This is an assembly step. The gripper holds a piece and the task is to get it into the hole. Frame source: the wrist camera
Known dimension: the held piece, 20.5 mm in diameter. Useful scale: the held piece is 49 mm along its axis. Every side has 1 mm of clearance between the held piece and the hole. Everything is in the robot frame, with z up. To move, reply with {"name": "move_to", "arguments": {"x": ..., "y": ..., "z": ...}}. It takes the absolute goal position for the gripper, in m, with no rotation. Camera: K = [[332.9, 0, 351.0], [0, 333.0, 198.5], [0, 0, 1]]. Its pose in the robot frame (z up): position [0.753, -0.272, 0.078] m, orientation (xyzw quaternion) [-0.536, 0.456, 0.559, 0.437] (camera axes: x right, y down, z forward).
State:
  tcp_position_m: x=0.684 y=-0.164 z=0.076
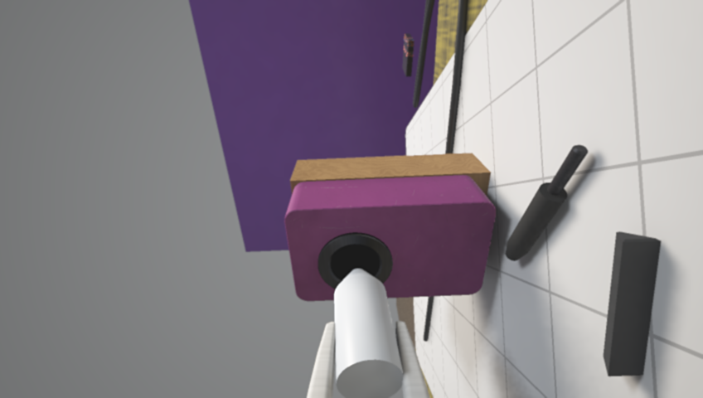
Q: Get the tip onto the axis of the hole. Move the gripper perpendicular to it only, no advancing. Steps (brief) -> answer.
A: Now at x=0.684 y=-0.164 z=0.076
Move by x=-0.001 y=0.000 z=0.001
x: 0.684 - 0.001 = 0.683
y: -0.164 + 0.000 = -0.164
z: 0.076 + 0.001 = 0.077
=> {"name": "move_to", "arguments": {"x": 0.683, "y": -0.164, "z": 0.077}}
